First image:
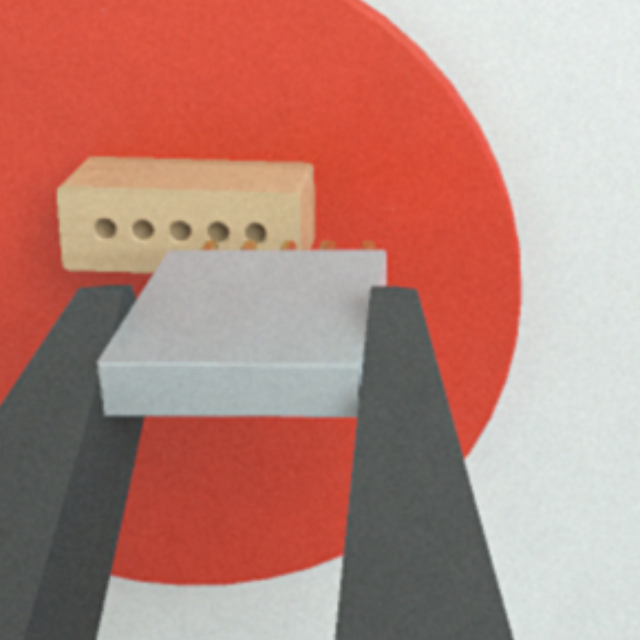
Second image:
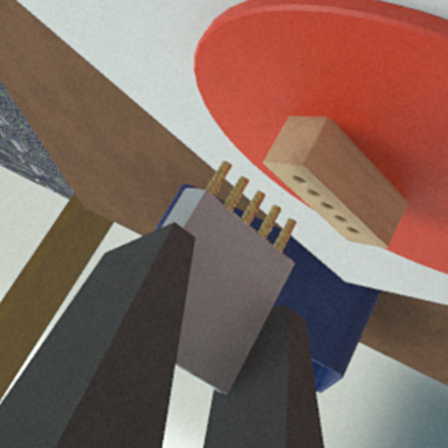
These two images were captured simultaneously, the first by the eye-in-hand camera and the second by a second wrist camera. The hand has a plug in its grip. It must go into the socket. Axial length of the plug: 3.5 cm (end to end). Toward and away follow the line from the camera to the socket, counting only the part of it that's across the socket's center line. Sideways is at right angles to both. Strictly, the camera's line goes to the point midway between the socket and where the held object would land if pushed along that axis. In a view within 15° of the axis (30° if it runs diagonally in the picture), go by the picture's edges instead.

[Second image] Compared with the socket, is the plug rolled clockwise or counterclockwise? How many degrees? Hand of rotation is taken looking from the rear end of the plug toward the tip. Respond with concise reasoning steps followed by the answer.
Across its tip, its midline runs from (224, 160) to (295, 223)
Matched to the socket, that would run from (225, 160) to (294, 222)
So it's rolled about 1° counterclockwise
=> Counterclockwise, 1 deg
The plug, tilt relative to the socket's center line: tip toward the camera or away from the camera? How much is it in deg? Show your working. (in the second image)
If it were straight, the plug would be seen about 73° from end-on
It's seen about 73° from end-on
Its rear end leans 73 - 73 = 0°
=> 0 deg
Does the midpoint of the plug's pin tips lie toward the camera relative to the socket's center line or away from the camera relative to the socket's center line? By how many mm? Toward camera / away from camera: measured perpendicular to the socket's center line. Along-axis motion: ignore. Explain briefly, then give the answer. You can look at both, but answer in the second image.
The second image: tip at (261, 193), socket at (327, 206)
The first image: tip at (289, 247), socket at (179, 232)
Let g be the gap along the axis, d the offset away from the second image's camera, and s the offset to the right in the second image
s ≈ -13.1 mm
In the second image it looks 3.4 mm out along the axis: 0.95 g + 0.32 d + 0.01 s = 3.4
In the first image it looks 12.7 mm across the axis (right is positive): -0.96 d - 0.28 s = 12.7
Solving: g = 6.9 mm, d = -9.4 mm
=> Toward, 9.4 mm
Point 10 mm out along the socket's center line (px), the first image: (158, 263)
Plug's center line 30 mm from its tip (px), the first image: (239, 366)
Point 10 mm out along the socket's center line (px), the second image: (306, 248)
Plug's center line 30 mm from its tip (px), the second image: (181, 336)
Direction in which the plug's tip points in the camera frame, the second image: [0.42, -0.80, 0.43]
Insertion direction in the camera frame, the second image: [0.41, -0.81, 0.42]
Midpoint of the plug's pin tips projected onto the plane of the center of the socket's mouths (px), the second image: (277, 163)
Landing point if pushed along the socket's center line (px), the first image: (298, 225)
